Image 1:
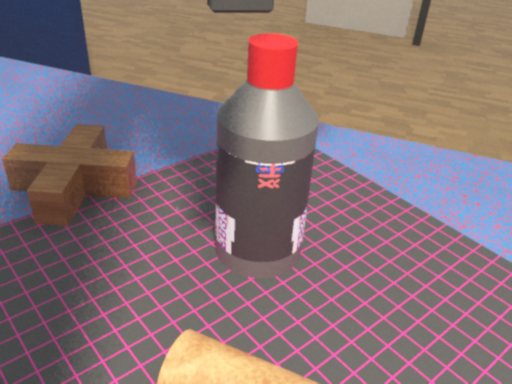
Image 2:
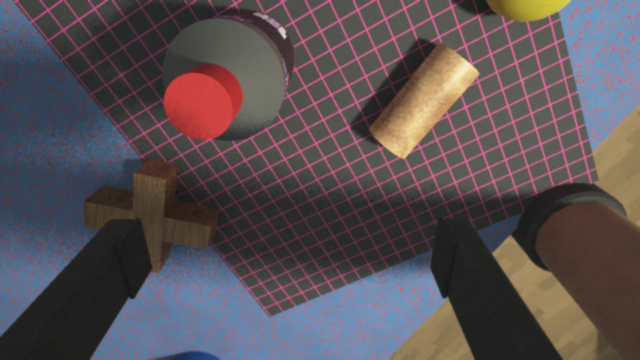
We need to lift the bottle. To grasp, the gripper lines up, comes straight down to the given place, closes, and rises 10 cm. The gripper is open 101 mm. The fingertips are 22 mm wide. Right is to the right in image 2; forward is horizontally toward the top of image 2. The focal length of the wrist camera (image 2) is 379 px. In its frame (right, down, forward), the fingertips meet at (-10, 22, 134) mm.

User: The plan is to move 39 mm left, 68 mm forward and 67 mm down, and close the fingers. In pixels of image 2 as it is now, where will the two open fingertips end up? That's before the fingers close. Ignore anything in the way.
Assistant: (87, 21) and (321, 21)

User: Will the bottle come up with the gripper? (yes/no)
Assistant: no

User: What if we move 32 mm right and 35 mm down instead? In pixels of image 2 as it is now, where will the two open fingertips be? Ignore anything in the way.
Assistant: (253, 195) and (484, 195)

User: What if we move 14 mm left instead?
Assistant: (107, 242) and (394, 242)

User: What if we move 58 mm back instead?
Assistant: (174, 357) and (415, 357)

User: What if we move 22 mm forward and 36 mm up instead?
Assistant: (69, 256) and (485, 256)

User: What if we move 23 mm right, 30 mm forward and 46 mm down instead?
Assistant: (230, 122) and (466, 122)
